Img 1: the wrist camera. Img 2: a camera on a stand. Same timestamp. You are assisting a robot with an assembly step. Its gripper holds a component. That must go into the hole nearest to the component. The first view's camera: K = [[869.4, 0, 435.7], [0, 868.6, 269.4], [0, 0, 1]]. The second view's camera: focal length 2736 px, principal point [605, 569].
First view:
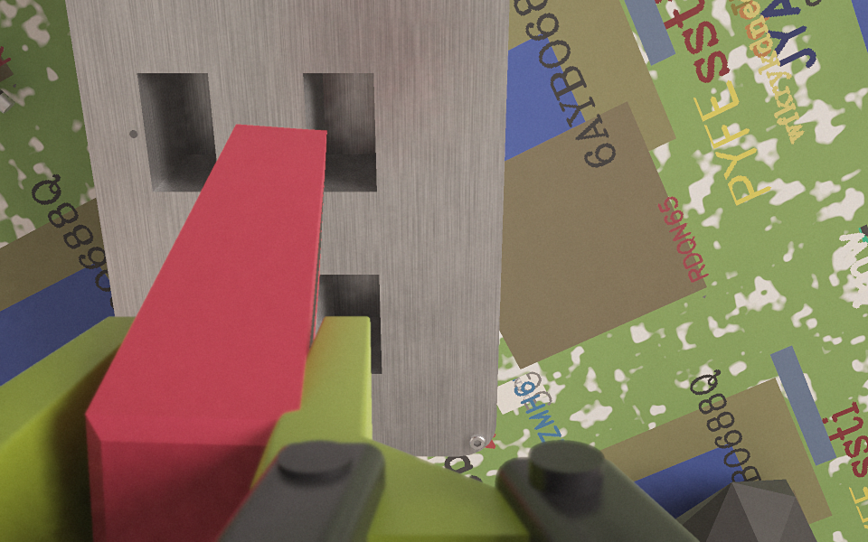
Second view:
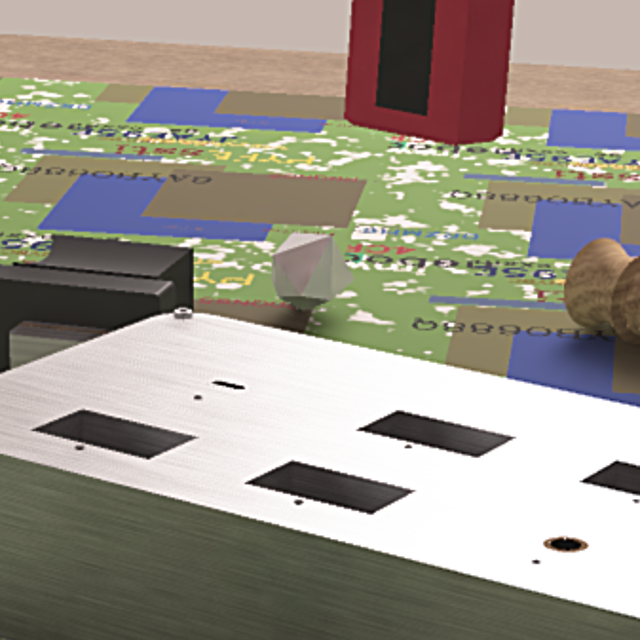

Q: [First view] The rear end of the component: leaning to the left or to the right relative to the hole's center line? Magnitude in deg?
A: right, 5.3 degrees
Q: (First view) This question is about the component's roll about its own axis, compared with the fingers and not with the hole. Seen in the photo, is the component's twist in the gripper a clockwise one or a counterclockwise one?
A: It's a clockwise twist.
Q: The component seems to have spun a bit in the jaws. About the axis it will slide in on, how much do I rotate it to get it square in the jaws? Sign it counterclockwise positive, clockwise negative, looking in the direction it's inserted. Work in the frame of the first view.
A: 5.6°
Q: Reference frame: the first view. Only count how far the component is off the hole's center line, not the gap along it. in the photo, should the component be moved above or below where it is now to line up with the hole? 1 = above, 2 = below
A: 2
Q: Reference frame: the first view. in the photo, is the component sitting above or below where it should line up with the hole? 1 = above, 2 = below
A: 1
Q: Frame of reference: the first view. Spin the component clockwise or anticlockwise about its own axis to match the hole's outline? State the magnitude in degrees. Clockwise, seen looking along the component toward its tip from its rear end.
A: anticlockwise, 5.6 degrees
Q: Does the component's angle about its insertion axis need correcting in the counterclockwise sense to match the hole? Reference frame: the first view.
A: Yes.
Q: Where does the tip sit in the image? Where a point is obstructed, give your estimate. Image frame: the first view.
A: [279, 203]
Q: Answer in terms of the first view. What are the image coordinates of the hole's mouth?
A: [340, 133]
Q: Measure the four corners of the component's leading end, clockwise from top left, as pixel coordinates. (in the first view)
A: [244, 130], [318, 135], [312, 270], [242, 267]
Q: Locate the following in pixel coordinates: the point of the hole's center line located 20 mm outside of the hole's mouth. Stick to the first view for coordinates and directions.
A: [332, 154]
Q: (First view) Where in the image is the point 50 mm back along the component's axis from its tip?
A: [252, 322]
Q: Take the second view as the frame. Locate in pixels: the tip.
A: [422, 133]
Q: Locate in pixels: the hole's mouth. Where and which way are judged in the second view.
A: [437, 433]
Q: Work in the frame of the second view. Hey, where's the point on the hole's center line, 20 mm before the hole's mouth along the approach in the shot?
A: [440, 344]
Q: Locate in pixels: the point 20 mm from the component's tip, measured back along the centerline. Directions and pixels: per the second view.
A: [430, 34]
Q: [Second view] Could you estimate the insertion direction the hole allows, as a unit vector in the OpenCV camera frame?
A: [-0.05, 0.93, 0.37]
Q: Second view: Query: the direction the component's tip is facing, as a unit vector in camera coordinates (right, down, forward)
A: [-0.10, 0.95, 0.29]
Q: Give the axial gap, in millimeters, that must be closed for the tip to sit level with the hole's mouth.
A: 65 mm
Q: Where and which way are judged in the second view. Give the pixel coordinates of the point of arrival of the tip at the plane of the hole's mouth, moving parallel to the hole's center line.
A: [413, 436]
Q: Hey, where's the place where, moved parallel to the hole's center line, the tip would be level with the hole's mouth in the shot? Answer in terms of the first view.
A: [322, 121]
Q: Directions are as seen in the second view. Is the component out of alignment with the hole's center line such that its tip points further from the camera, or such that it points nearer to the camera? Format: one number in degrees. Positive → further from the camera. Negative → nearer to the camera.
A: -4.6
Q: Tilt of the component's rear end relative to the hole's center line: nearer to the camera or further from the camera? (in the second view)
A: further
